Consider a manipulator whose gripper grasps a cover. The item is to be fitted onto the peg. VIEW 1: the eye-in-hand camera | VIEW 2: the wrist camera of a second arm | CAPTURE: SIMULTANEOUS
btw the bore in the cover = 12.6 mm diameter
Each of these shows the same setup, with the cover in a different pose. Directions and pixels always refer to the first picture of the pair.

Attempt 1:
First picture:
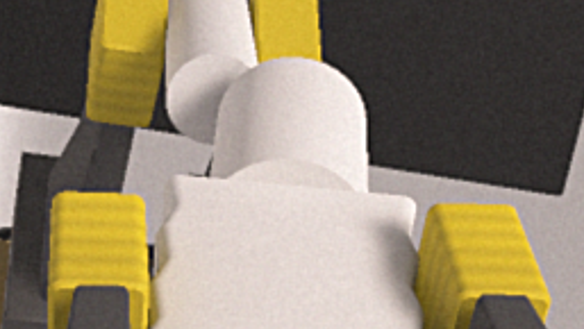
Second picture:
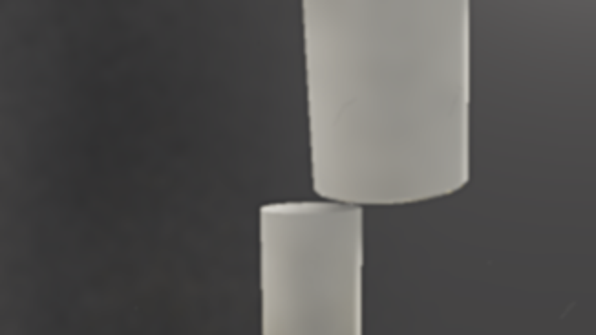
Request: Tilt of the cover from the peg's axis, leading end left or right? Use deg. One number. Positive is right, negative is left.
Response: 7

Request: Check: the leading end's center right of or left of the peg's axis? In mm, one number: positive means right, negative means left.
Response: 9.1
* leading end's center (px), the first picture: (291, 122)

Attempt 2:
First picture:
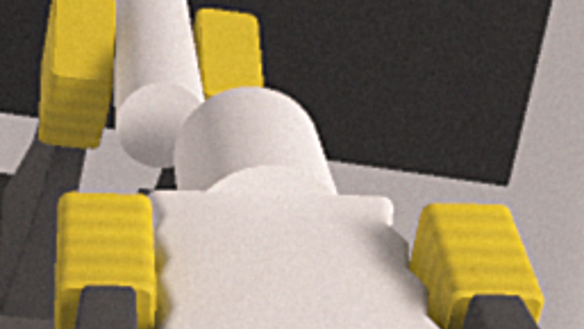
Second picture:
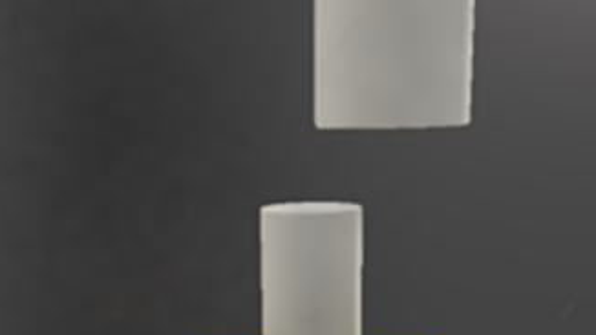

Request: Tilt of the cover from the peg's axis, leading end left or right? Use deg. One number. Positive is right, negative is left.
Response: 0

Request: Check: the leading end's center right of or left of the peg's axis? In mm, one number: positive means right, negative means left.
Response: 10.3
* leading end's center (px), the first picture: (246, 154)

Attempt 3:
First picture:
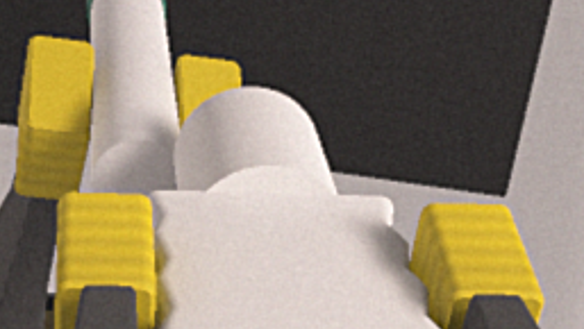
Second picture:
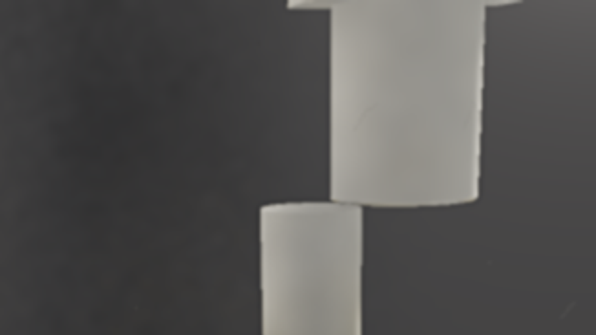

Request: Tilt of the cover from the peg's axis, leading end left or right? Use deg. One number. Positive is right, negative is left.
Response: 0

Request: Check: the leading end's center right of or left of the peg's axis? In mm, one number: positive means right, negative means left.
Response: 14.3
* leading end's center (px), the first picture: (246, 154)
